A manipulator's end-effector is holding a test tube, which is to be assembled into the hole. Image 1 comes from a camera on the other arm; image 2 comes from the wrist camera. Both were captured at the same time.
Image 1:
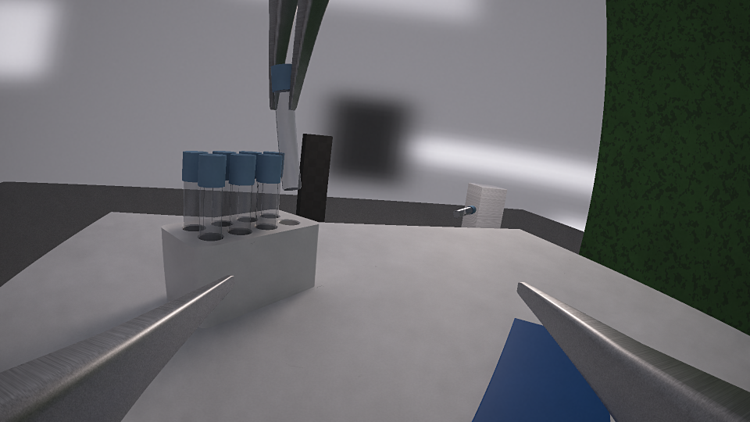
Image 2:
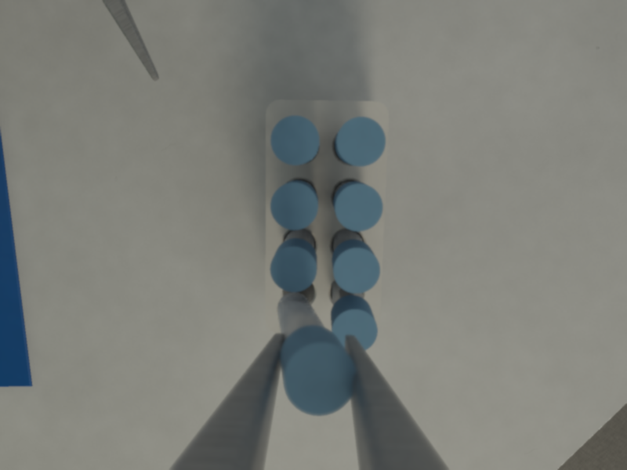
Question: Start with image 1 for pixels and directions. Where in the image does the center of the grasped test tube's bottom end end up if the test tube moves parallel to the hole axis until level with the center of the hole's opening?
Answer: (289, 222)
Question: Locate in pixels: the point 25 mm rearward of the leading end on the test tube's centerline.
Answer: (288, 146)
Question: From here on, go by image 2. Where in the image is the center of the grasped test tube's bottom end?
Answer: (293, 308)
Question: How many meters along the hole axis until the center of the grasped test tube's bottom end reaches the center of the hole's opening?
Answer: 0.0201 m
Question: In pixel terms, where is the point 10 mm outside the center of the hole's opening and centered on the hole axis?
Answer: (297, 299)
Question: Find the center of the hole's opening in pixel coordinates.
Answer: (298, 292)
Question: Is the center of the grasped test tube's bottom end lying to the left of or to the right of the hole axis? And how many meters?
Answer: 0.0008 m left
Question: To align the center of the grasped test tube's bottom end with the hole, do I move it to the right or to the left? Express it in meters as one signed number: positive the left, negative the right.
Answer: -0.0008
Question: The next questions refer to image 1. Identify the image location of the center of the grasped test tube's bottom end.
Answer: (292, 189)
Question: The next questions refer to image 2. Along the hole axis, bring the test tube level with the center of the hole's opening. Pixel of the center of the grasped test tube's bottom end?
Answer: (296, 291)
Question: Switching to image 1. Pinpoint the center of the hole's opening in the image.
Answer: (289, 222)
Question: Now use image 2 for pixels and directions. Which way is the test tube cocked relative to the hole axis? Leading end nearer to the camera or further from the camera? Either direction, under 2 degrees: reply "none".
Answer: further
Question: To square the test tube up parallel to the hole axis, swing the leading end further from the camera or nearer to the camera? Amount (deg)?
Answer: 9 degrees nearer
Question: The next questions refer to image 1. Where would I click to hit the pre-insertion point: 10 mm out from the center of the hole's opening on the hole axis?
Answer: (290, 205)
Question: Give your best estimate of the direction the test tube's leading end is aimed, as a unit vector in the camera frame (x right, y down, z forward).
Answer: [0.06, 0.97, 0.25]
